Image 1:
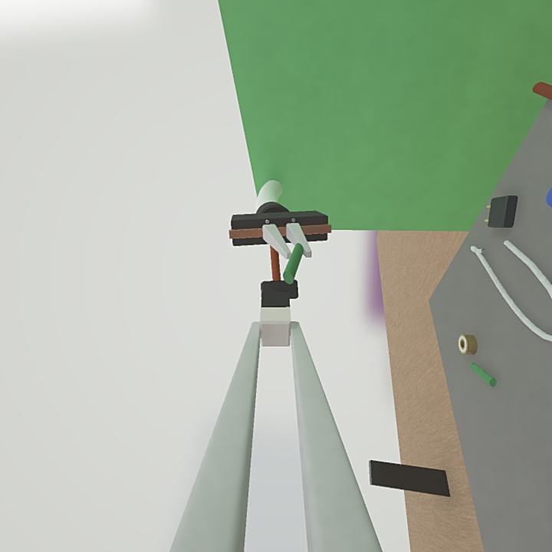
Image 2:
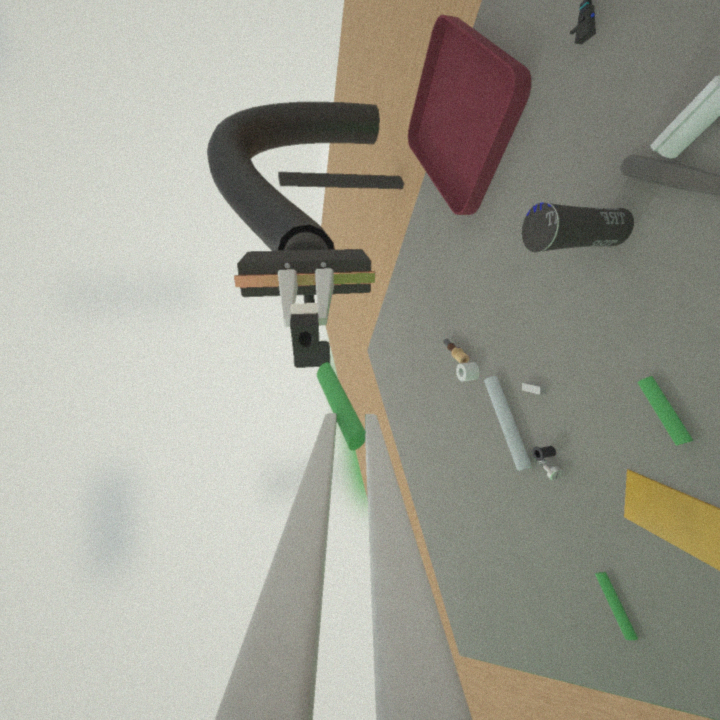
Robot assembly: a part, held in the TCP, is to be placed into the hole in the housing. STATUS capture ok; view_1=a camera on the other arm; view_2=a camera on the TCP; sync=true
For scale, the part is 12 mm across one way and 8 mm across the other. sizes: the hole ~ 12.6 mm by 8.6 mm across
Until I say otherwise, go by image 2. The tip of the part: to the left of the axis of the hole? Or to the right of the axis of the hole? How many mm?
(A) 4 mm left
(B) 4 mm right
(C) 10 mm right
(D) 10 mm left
C
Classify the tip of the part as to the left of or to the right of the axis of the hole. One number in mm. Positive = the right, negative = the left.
+10
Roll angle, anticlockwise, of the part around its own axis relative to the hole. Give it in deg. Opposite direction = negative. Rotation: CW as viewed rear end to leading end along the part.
-22
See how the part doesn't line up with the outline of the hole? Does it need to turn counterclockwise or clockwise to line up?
counterclockwise
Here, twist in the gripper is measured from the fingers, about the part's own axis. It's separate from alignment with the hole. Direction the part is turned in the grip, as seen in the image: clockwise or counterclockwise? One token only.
clockwise
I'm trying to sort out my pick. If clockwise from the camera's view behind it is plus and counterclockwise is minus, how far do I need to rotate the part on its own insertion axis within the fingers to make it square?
-21°
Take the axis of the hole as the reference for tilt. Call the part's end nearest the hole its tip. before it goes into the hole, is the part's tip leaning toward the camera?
no
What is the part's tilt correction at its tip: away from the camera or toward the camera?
The tip needs 4° toward the camera.
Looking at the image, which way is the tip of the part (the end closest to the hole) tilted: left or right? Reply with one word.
left
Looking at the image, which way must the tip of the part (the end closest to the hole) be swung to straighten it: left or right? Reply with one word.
right
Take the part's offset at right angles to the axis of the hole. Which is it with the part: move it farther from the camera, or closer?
Move it farther from the camera, 7 mm.
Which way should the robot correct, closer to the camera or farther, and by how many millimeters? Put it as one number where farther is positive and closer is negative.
+7 mm
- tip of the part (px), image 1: (288, 277)
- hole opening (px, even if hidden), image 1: (275, 304)
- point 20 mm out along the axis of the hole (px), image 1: (275, 285)
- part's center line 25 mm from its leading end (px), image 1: (294, 262)
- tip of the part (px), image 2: (324, 371)
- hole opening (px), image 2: (305, 339)
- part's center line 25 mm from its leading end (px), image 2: (338, 401)
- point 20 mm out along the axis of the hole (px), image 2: (305, 360)
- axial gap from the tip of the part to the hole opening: 39 mm
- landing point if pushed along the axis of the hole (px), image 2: (321, 329)
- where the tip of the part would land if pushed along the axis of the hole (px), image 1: (290, 312)
